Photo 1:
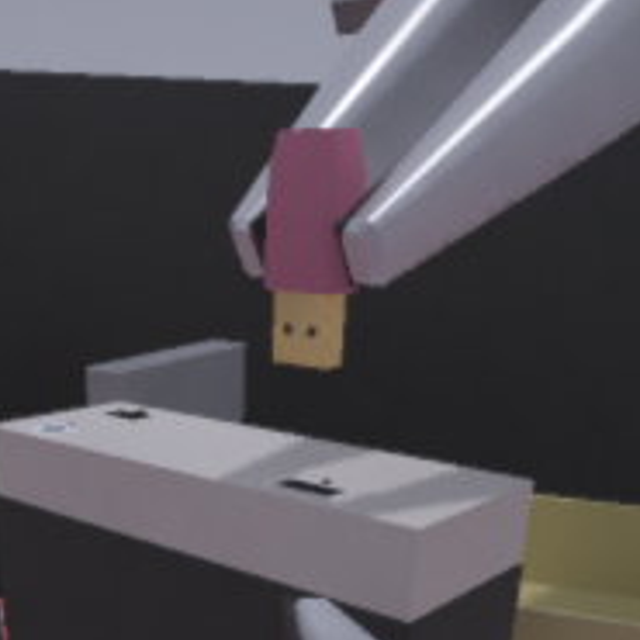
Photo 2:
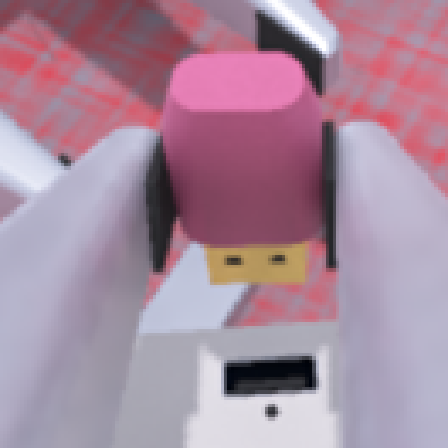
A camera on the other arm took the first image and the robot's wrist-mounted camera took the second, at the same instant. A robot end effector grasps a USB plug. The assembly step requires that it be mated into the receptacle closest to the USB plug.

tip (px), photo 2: (259, 269)
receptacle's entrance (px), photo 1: (309, 487)
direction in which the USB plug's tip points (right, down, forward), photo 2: [0.01, 0.58, 0.82]
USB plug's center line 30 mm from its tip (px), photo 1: (316, 171)
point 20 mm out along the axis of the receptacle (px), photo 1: (315, 378)

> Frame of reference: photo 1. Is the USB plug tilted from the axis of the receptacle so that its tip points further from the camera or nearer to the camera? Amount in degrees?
0 degrees
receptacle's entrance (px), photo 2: (270, 376)
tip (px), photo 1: (306, 363)
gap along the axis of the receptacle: 0.0229 m
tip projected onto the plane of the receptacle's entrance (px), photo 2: (268, 356)
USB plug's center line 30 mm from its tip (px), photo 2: (241, 117)

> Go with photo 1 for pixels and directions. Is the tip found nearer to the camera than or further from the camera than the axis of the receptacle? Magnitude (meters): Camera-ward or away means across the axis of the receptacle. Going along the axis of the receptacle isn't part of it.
nearer, 0.0025 m

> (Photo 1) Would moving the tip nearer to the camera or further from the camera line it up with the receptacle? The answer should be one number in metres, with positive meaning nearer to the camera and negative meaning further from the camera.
-0.0025
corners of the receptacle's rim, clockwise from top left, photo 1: (274, 484), (290, 479), (345, 491), (328, 496)
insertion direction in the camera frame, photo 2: [0.01, 0.58, 0.82]

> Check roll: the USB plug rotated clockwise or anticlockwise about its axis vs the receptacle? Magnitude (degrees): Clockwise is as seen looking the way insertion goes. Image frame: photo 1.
clockwise, 3 degrees
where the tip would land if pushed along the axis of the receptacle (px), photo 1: (299, 490)
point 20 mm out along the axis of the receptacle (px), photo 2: (261, 302)
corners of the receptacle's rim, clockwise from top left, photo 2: (223, 362), (315, 356), (317, 390), (224, 396)

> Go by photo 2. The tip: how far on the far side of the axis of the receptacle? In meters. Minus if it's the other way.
0.0031

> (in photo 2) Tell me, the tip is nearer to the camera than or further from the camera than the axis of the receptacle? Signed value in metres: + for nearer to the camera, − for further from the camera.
-0.0031
